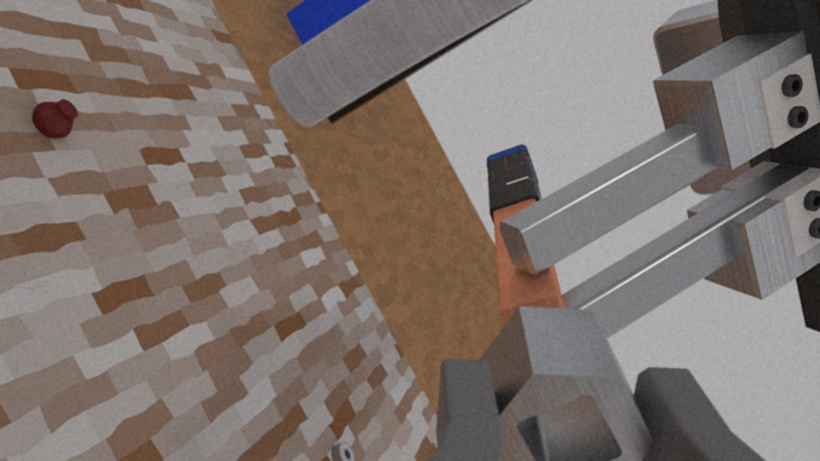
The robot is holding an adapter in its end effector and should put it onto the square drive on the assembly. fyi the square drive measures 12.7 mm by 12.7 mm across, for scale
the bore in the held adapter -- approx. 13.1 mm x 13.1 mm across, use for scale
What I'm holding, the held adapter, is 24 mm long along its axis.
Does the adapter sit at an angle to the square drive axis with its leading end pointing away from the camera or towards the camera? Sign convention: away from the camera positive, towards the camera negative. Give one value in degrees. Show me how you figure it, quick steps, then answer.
If it were straight, the adapter would be seen about 35° from end-on
It's seen about 32° from end-on
Its rear end leans 35 - 32 = 3° towards the camera, so its leading end points away from the camera
Answer: 3
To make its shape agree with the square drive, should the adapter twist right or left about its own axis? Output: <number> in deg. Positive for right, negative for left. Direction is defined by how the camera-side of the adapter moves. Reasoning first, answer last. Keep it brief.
Across its leading end, its midline runs from (494, 385) to (606, 338)
Matched to the square drive, that would run from (491, 379) to (609, 344)
So it's rolled about 7° left
Answer: 7
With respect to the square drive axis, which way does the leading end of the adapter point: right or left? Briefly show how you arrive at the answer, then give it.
Leading end at (549, 362)
20 mm back along its center line: (565, 425)
If it were straight, that would be at (561, 431)
The difference has a component of 5.2 px right
At about 6.16 px/mm, that's 5.2 / 6.16 = 0.8 mm
Its rear end leans asin(0.8 / 20) = 2° that way, so its leading end points left
Answer: Left
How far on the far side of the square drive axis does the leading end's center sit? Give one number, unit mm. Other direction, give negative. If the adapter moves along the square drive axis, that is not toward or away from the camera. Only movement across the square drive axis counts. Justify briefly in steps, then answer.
Leading end at (549, 362), square drive at (536, 327)
Gap along the axis ≈ 15.1 mm
Pushed straight on, it lands at (542, 321)
Its miss has a component of 5.5 px towards the camera
Scale that way ≈ 4.02 px/mm
Offset = 5.5 / 4.02 = 1.4 mm
Answer: -1.4
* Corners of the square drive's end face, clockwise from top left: (498, 311), (556, 294), (573, 343), (517, 359)
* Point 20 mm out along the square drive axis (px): (545, 384)
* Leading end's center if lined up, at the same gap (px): (542, 369)
